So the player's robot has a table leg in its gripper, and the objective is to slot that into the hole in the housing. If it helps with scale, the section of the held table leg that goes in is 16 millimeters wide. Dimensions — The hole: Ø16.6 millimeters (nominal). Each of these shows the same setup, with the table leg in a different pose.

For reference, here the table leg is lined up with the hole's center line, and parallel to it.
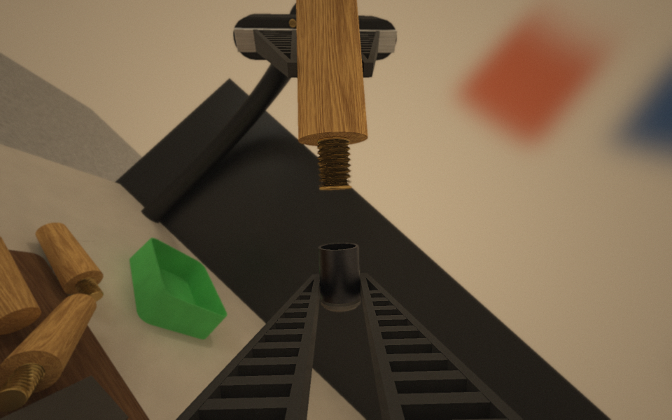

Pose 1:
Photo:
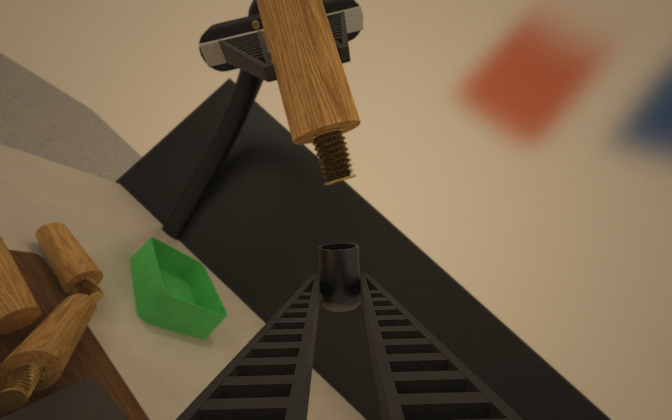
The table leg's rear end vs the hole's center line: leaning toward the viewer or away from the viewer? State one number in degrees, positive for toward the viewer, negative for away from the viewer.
2

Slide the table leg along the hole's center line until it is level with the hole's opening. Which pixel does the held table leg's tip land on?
(343, 246)

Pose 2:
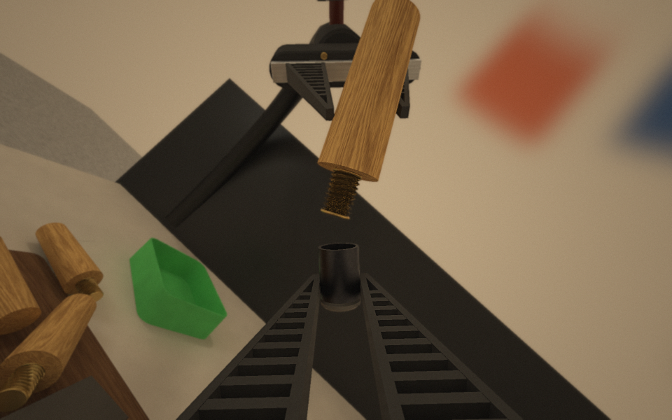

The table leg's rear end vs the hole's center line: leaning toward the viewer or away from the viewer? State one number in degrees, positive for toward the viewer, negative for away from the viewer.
-3

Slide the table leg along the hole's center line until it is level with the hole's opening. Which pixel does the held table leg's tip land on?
(336, 242)

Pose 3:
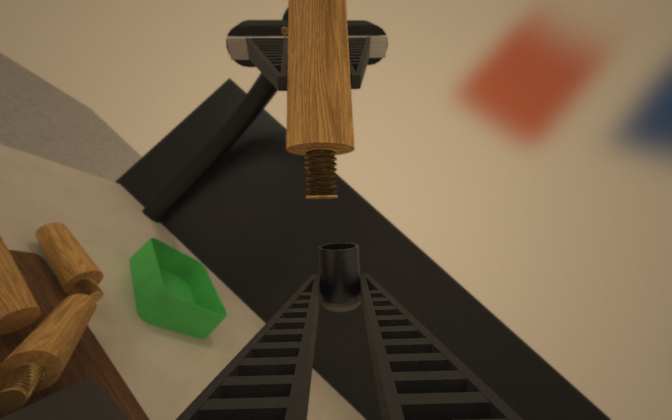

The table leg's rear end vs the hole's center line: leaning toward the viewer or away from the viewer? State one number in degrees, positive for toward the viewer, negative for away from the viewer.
-2

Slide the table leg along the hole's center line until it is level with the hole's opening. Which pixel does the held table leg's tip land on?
(324, 246)

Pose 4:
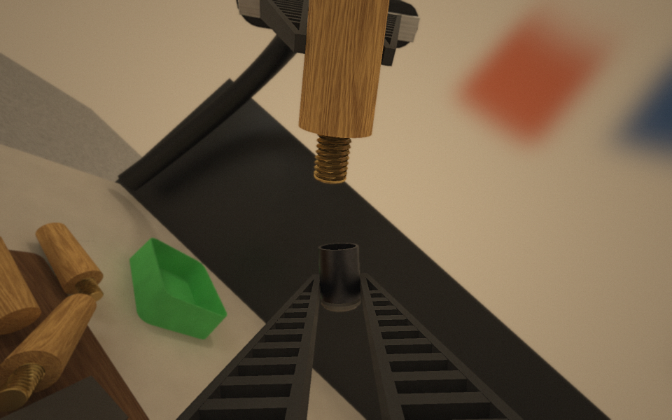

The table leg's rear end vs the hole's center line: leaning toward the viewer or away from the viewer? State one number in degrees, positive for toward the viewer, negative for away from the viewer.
24

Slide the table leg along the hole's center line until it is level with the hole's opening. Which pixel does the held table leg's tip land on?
(333, 245)

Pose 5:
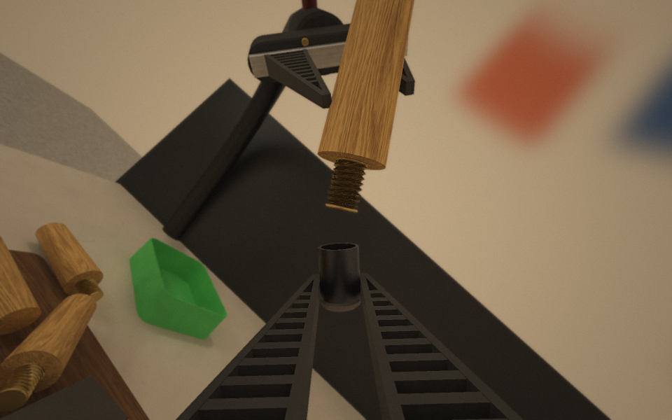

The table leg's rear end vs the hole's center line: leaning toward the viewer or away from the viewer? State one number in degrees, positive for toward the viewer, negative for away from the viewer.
-3

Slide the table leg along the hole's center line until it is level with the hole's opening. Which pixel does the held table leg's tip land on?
(342, 246)

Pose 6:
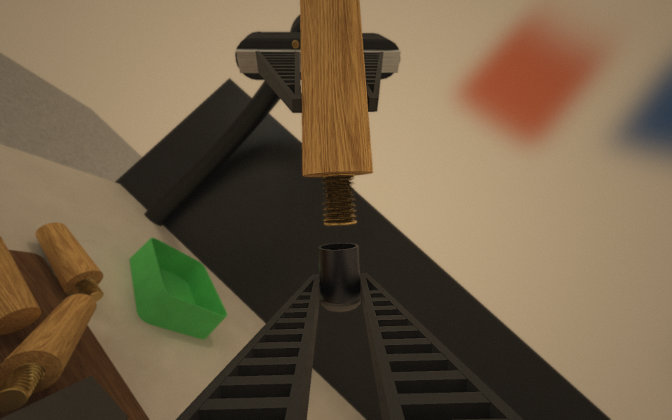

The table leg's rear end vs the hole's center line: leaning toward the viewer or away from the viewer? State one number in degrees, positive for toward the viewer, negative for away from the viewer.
0

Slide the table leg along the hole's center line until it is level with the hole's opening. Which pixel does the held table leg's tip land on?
(341, 246)

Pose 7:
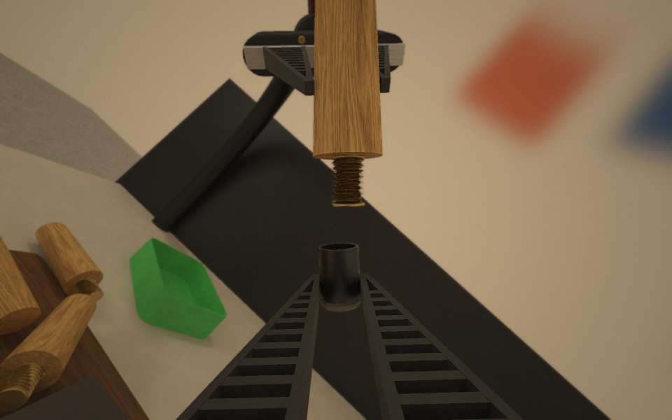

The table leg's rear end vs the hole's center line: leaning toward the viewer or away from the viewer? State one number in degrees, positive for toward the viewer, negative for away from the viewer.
2

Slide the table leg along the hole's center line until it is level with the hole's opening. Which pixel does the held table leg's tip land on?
(350, 245)
